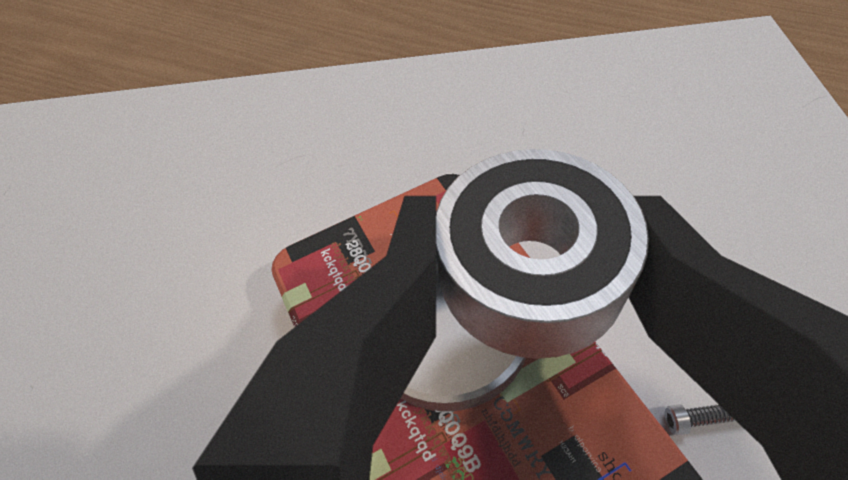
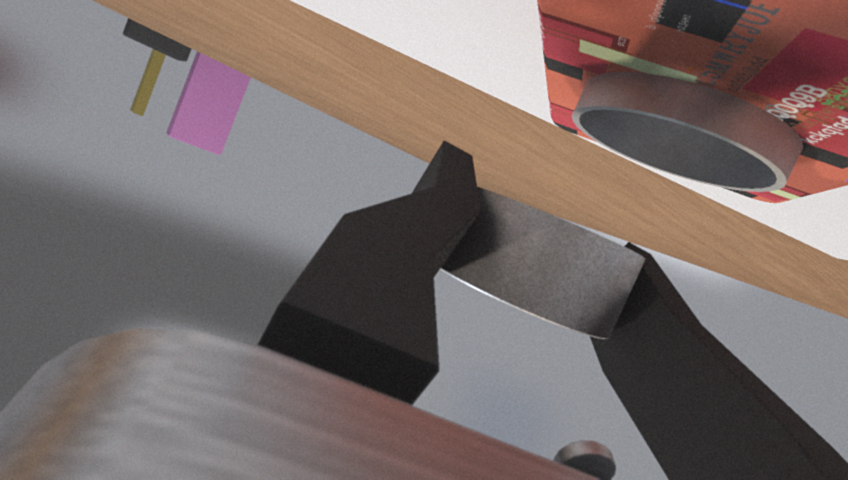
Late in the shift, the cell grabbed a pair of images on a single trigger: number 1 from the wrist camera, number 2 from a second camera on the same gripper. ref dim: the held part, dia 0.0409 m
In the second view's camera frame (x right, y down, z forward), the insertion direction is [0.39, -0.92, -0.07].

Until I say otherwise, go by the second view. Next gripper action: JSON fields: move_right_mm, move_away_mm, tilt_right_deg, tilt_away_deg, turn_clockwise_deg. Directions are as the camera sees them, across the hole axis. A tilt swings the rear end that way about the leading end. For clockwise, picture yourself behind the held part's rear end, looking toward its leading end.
{"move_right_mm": 17.2, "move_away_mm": 10.7, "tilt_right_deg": 0, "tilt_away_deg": 0, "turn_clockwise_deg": 0}

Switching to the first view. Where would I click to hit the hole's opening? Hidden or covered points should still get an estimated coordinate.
(445, 317)

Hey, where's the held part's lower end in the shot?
(531, 270)

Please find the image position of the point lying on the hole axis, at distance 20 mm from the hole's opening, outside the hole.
(441, 279)

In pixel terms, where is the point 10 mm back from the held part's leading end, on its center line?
(535, 245)

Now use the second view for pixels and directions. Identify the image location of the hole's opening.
(670, 151)

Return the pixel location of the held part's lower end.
(547, 219)

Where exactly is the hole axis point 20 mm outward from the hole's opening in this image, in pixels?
(631, 236)

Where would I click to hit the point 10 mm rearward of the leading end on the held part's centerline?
(528, 263)

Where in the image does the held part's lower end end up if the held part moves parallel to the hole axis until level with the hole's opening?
(595, 111)

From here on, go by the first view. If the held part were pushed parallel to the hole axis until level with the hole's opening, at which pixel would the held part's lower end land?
(523, 317)

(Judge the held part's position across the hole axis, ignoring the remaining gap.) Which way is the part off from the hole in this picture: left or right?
right

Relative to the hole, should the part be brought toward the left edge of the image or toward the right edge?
It should be brought toward the left edge.
